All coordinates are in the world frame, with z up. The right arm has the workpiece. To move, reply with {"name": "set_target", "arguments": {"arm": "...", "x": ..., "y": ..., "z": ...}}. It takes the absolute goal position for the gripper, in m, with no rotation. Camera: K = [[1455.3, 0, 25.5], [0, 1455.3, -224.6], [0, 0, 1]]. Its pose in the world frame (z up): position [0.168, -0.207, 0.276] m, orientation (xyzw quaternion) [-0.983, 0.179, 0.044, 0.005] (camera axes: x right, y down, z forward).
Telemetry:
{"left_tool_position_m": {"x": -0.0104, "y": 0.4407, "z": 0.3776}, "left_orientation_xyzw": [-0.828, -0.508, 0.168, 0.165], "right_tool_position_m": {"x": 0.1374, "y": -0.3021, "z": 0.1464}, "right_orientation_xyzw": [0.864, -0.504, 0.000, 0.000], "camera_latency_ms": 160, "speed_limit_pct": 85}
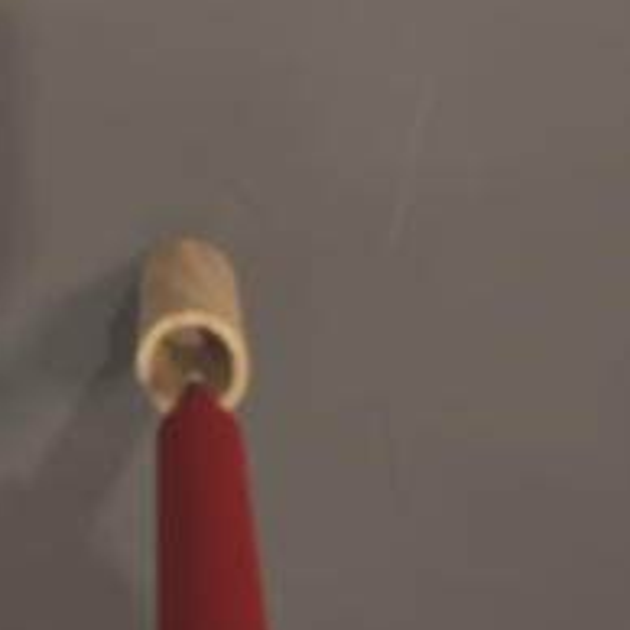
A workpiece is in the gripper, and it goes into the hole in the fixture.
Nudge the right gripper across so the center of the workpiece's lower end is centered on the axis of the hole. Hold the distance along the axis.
{"name": "set_target", "arguments": {"arm": "right", "x": 0.1371, "y": -0.3023, "z": 0.1464}}
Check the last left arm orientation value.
[-0.828, -0.508, 0.168, 0.165]
